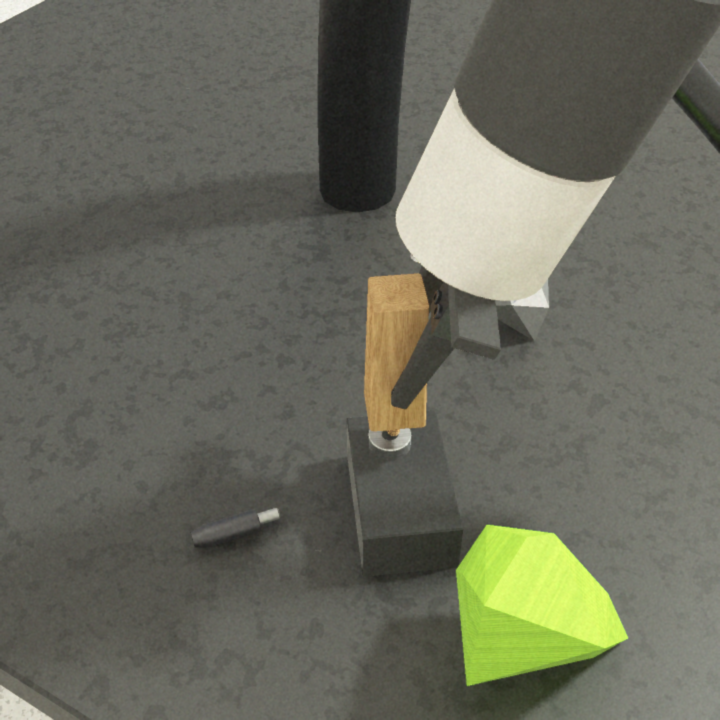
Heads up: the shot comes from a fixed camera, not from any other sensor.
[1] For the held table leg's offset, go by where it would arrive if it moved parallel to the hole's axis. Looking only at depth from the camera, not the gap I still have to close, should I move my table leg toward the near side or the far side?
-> Toward the near side.
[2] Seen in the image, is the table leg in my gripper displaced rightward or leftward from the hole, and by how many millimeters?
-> Rightward, 1.7 mm
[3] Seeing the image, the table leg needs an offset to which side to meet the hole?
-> The left
